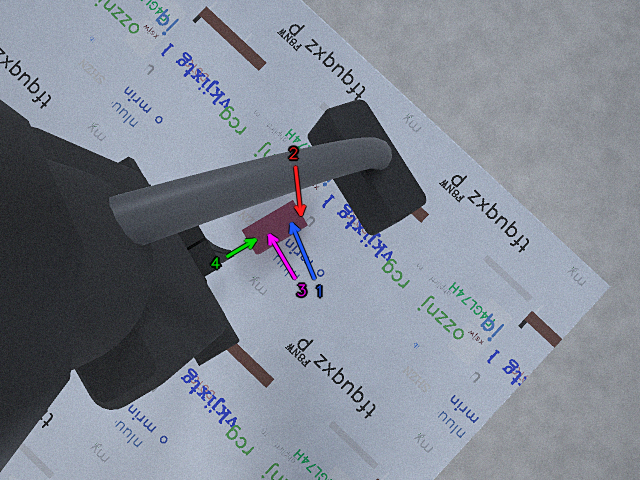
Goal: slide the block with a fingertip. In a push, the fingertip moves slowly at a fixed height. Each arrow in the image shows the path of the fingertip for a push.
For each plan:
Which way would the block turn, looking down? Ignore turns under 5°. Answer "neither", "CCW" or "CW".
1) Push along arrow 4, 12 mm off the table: neither
